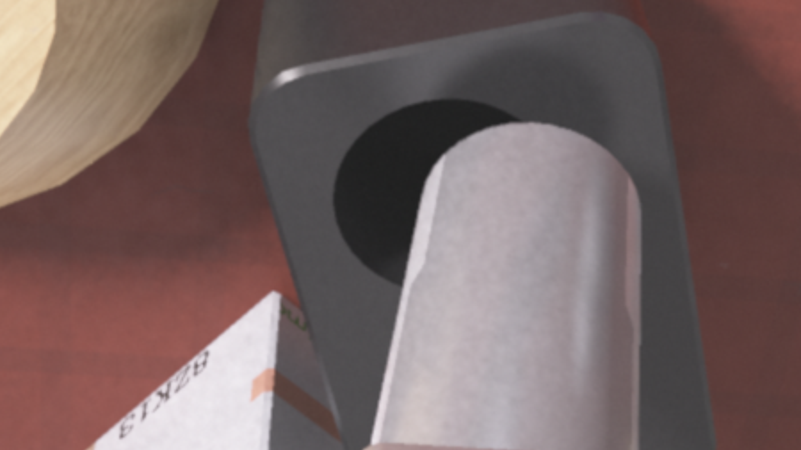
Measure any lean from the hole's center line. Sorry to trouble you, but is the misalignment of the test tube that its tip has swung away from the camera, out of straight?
No
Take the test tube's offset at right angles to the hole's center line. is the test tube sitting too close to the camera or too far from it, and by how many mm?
too close to the camera, 2.0 mm
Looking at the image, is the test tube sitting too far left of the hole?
No
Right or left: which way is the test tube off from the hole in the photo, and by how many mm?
Right, 8.8 mm
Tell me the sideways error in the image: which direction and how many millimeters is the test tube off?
Right, 8.8 mm
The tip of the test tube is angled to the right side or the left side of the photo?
It is angled to the right side.
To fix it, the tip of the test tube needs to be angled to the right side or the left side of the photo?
It needs to be angled to the left side.
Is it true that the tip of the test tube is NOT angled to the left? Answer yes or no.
yes
